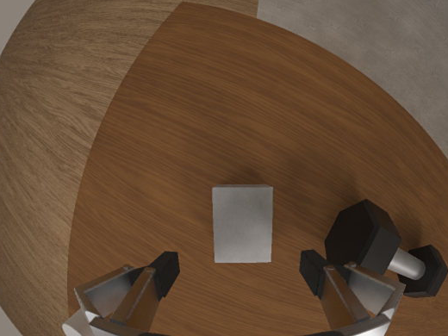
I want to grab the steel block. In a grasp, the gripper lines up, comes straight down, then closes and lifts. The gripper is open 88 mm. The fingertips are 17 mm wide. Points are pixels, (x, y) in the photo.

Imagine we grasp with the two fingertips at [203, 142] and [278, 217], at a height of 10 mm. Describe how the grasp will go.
It slips out as the fingers close.
